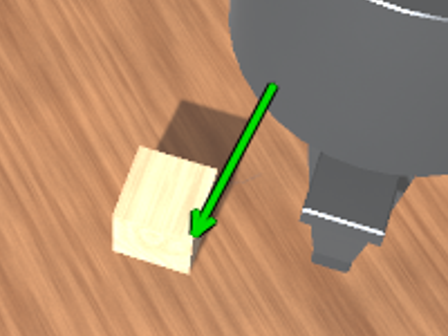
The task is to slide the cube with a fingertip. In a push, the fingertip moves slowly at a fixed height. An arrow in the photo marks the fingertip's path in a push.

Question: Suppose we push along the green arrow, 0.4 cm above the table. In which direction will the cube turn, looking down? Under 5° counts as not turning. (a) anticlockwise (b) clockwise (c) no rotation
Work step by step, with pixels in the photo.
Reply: The push goes from [272, 86] to [195, 232].
In the photo, it goes mostly down.
The center of mass is at [164, 210]. Projected to the push's height, it's at [163, 222].
The push's line passes right of the center of mass.
Pushing down, right of the center of mass, turns it clockwise.
Answer: b
